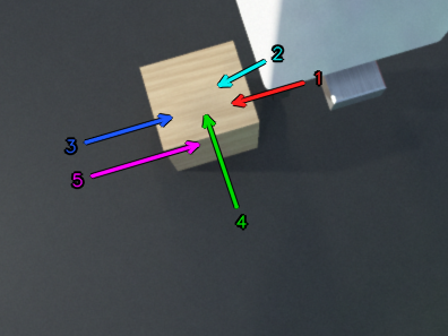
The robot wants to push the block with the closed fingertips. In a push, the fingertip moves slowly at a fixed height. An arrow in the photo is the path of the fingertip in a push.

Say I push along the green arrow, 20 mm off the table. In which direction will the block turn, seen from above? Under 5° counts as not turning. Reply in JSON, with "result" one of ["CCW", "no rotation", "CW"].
{"result": "no rotation"}
